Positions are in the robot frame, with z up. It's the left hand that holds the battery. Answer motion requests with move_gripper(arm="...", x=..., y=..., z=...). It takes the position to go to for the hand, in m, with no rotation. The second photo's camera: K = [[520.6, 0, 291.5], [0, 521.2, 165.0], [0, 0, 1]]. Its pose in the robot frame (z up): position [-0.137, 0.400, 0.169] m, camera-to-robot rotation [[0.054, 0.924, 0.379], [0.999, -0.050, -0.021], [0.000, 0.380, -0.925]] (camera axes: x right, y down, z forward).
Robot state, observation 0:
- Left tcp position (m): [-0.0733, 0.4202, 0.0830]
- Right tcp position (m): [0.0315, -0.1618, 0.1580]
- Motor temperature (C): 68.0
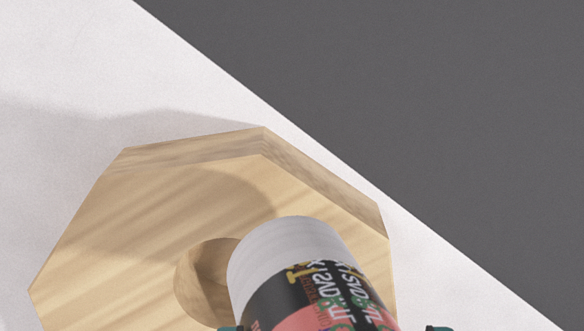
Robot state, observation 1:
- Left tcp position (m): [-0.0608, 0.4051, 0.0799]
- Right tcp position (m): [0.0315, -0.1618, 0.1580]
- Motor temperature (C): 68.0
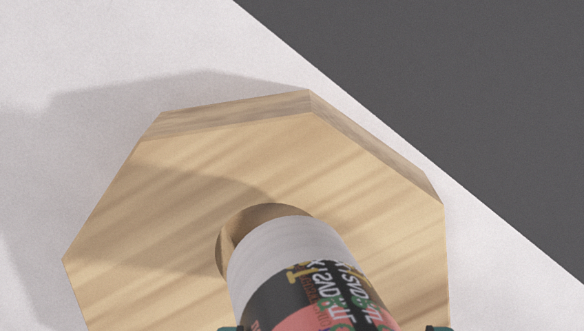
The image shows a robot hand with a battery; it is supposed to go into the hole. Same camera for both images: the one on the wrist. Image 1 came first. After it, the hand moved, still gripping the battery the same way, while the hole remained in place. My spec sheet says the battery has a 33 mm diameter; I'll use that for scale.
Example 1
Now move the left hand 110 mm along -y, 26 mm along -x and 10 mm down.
move_gripper(arm="left", x=-0.0868, y=0.2951, z=0.0699)

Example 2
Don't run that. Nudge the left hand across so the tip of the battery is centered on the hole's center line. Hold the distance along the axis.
move_gripper(arm="left", x=-0.0555, y=0.4003, z=0.0799)

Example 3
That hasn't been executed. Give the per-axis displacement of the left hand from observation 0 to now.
[0.0125, -0.0151, -0.0031]
